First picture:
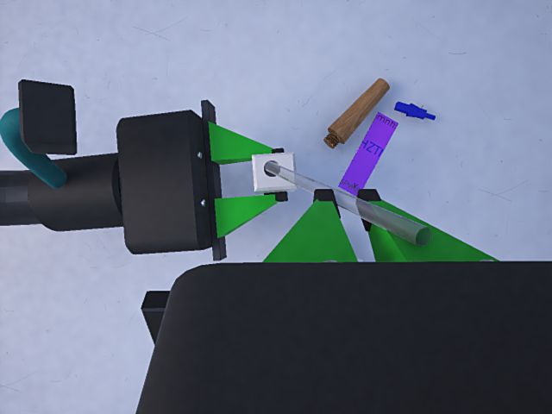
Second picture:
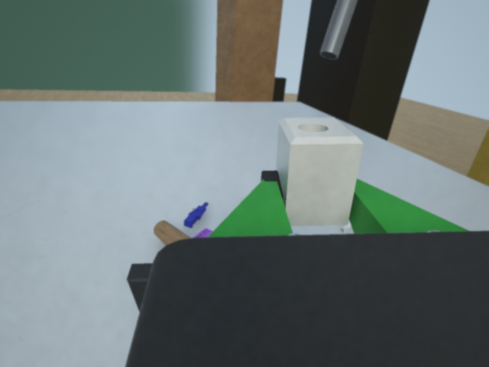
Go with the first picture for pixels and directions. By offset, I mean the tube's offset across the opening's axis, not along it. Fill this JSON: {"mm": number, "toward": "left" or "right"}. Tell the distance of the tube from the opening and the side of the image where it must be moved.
{"mm": 2.2, "toward": "right"}
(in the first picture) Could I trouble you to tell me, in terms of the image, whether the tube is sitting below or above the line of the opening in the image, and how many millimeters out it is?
Below, 2.1 mm
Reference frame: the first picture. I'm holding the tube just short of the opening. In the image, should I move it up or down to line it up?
up
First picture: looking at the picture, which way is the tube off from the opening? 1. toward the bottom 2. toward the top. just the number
1
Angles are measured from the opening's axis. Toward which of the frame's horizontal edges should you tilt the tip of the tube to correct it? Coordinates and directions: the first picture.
Toward the bottom edge
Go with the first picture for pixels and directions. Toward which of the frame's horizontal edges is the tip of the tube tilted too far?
Toward the top edge
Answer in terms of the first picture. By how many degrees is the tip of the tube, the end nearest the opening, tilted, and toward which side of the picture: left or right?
20° to the left
